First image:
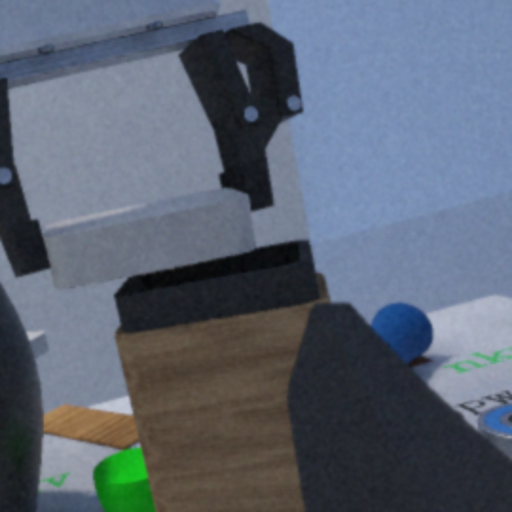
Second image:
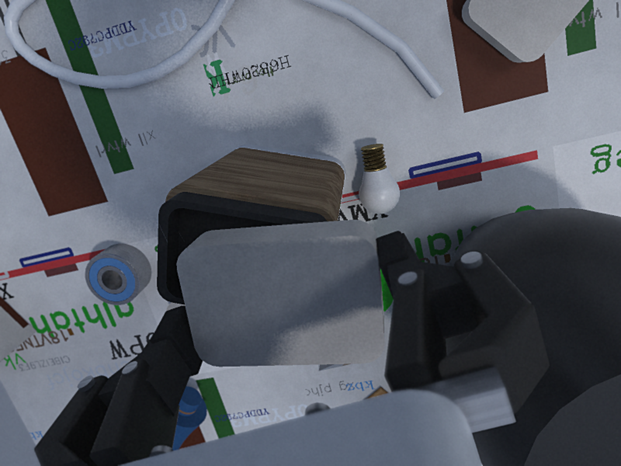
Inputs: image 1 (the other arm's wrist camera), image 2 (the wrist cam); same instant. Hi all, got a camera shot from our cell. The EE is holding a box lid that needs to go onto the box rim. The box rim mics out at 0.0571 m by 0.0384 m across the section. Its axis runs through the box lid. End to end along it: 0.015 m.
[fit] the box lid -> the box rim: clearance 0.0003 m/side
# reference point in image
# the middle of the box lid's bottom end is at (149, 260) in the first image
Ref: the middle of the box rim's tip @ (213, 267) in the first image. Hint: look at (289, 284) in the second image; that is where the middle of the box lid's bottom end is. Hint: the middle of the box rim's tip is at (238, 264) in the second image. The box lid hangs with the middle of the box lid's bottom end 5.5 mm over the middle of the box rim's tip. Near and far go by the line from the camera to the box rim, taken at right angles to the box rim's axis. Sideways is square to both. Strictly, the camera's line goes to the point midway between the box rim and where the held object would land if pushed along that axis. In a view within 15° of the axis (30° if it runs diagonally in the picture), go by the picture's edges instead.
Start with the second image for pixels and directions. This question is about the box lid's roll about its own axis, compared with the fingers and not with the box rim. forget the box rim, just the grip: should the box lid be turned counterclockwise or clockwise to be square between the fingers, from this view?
counterclockwise
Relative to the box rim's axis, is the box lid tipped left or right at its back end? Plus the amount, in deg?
left, 2°
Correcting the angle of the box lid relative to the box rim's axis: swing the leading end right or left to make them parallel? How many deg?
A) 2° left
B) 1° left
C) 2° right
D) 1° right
A
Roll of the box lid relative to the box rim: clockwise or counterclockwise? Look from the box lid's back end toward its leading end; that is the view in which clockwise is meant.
counterclockwise
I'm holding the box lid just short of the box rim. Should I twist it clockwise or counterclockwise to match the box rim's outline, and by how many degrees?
Clockwise, 15 degrees.
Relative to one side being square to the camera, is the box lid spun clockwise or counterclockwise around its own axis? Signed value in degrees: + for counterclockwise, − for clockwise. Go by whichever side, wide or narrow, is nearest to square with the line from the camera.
29
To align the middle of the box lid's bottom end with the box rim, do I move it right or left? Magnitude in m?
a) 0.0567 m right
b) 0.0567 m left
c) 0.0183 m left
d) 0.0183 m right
c
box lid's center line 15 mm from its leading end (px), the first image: (141, 212)
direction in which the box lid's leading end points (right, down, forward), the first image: [0.20, 0.96, 0.21]
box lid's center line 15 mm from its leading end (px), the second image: (280, 305)
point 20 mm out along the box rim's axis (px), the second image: (221, 290)
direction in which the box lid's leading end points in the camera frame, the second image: [0.14, -0.32, 0.94]
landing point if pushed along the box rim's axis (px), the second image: (291, 277)
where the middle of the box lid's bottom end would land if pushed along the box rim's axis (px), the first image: (153, 277)
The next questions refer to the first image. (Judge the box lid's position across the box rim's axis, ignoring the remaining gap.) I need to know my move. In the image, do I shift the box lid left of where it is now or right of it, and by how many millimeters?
Right of it, 18.3 mm
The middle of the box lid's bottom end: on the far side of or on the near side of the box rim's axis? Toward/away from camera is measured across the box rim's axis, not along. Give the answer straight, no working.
far side
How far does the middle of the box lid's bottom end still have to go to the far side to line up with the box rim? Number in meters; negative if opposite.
-0.0042
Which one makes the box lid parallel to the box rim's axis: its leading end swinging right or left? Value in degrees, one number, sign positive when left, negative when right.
-2
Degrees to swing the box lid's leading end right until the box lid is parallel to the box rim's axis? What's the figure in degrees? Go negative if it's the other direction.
2
